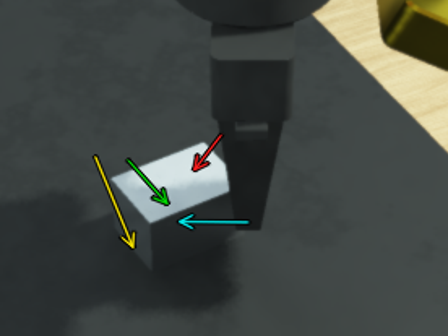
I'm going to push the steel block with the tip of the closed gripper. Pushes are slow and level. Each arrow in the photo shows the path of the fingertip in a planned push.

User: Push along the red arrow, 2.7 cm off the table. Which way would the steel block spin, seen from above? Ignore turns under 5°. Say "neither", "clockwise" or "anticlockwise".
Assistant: neither
